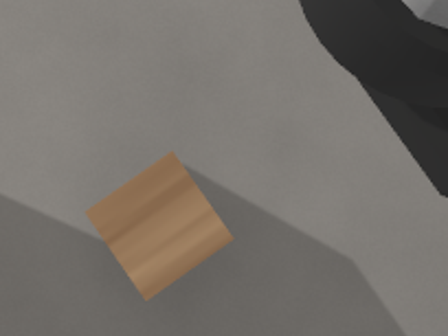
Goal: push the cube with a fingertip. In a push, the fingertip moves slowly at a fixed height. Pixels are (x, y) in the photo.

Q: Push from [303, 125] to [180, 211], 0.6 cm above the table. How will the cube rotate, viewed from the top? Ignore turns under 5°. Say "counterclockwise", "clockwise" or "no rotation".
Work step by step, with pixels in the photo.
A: In the photo, it goes mostly left.
The center of mass is at [158, 226].
The push's line passes through the center of mass.
Pushing left, through the center of mass, slides it with almost no turn.
Answer: no rotation
